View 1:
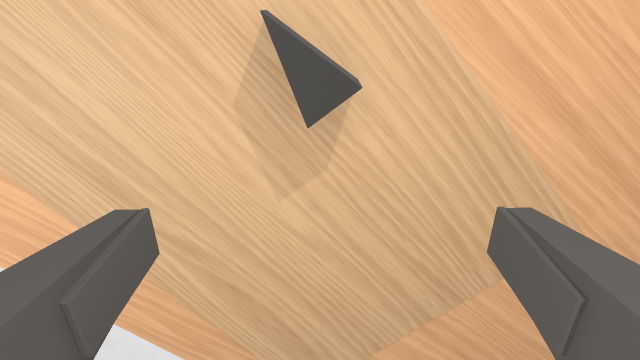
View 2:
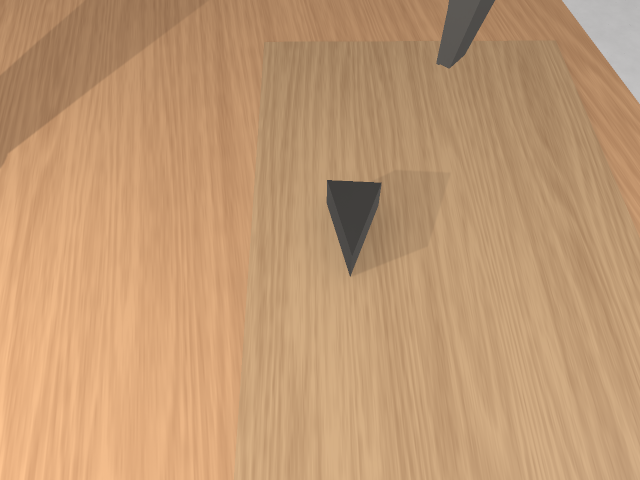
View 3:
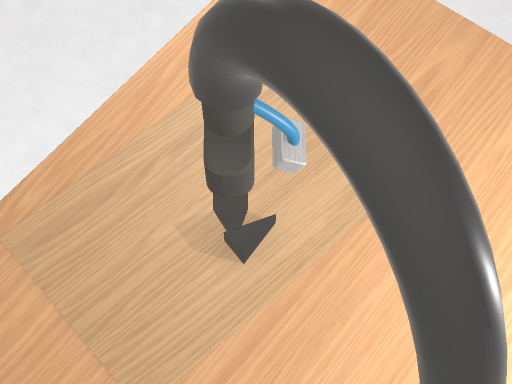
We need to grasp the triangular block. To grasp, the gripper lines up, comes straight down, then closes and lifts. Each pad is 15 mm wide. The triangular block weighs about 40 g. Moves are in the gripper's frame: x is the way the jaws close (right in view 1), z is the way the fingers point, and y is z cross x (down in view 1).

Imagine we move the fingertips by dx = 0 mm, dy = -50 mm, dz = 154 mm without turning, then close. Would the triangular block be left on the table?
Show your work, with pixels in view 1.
Open fingertips: (244, 17) and (397, 16)
Their height above the table: 18 mm
Way in: clear.
The fingers overlap it by 11 mm from their tips.
Width at the pads: 11 mm
Once gripped, the pads press on it about 15° from head-on.
Weight: about 40 g
Center of mass: (311, 74), 39 mm horizontally from the middle of where it's gripped
The pads can hold that.
Answer: No
